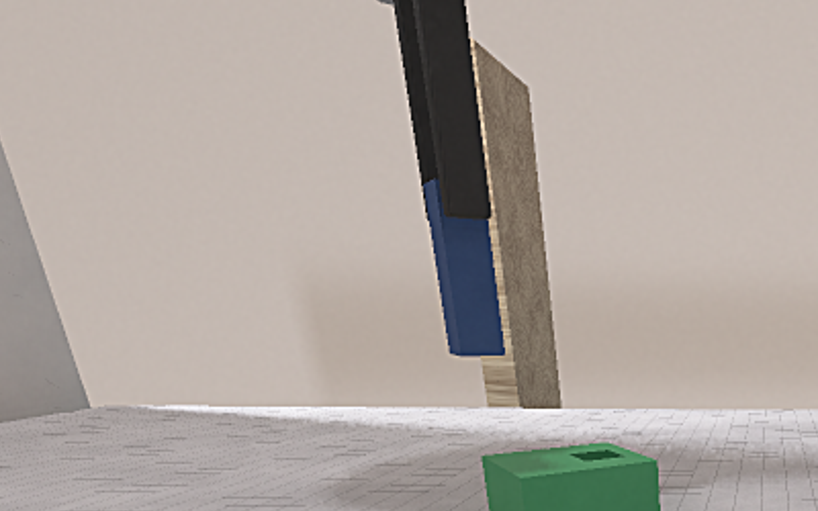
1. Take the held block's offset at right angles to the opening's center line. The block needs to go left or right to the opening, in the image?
Right
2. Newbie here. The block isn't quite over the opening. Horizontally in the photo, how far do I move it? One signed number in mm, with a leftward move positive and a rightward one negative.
-41.4 mm
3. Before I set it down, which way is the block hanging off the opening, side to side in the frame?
Left
